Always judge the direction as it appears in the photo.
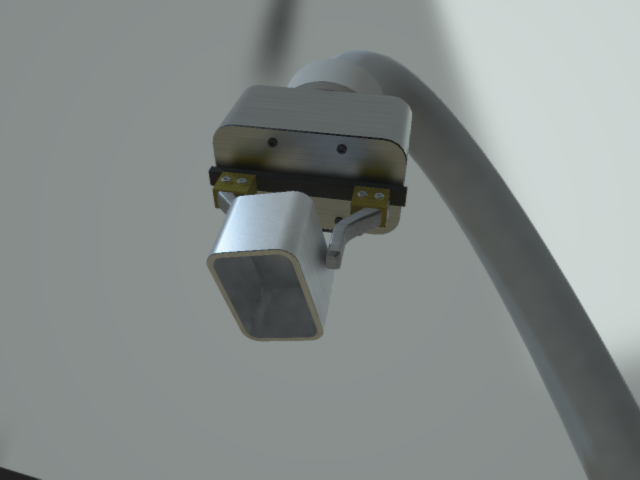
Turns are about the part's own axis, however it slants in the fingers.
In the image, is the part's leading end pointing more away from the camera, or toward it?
Toward

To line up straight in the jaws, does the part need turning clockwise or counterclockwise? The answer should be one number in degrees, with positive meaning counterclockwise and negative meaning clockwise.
-13

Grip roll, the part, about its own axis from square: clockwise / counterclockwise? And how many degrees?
13 deg counterclockwise
